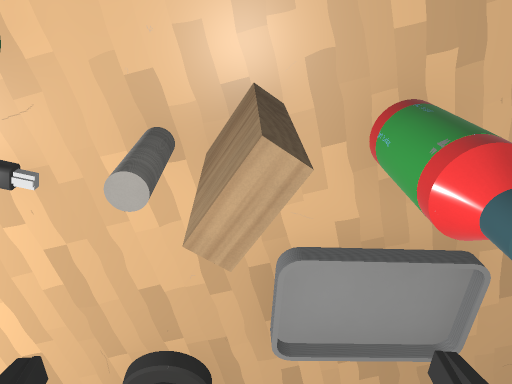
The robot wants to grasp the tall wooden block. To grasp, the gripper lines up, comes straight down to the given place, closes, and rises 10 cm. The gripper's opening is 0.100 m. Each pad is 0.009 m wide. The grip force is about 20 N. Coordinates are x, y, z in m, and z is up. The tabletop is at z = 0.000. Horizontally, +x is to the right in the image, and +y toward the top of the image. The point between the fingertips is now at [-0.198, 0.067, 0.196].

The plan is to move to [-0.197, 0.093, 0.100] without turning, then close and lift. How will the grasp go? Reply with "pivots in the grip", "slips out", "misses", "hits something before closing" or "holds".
holds

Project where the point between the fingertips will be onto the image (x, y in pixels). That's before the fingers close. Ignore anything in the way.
[242, 148]
